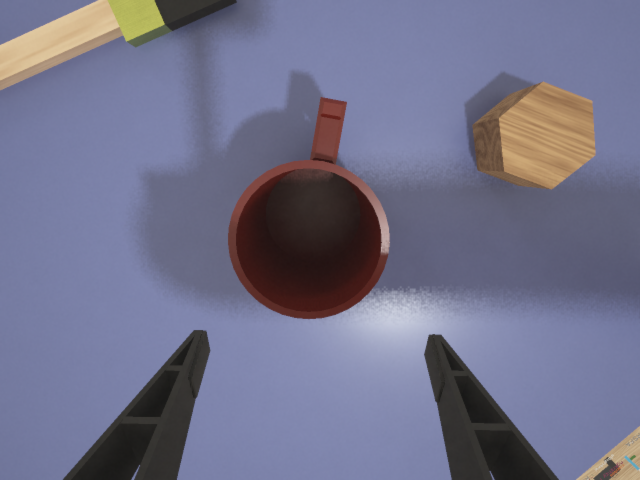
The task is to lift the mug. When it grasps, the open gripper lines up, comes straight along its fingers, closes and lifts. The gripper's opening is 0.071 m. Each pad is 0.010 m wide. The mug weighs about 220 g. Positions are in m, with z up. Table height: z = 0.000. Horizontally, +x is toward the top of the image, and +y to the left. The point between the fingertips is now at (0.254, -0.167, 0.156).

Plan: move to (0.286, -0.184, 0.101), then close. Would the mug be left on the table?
No.

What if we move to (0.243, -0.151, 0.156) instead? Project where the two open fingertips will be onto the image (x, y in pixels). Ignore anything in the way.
(163, 370) and (377, 374)
